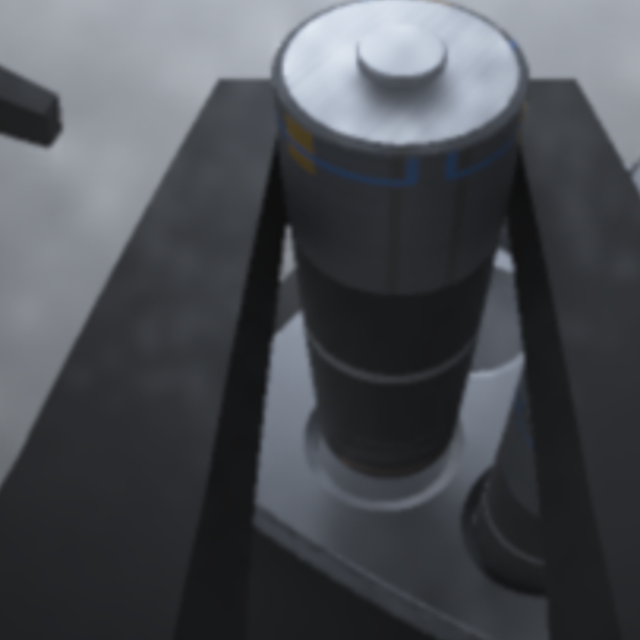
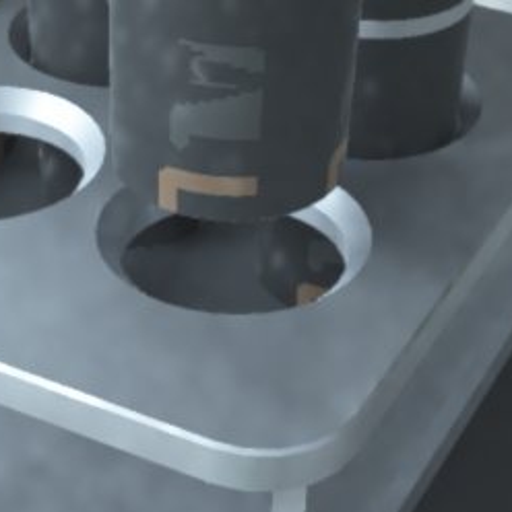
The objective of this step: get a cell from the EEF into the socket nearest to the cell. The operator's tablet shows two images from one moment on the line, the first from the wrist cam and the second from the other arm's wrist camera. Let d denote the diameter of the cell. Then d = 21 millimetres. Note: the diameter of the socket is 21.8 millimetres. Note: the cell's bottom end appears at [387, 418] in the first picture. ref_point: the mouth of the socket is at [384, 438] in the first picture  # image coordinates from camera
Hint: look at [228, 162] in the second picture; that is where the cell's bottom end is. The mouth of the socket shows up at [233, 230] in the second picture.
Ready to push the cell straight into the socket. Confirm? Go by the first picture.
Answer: Not yet. Move the cell 0.07 cm to the left and 0.06 cm nearer to the camera. Then push it straight in.
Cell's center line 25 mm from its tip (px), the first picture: [390, 342]
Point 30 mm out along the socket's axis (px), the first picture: [380, 349]
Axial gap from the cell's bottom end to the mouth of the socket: 0.70 cm
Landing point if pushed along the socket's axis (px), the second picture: [226, 226]
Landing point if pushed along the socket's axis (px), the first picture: [388, 435]
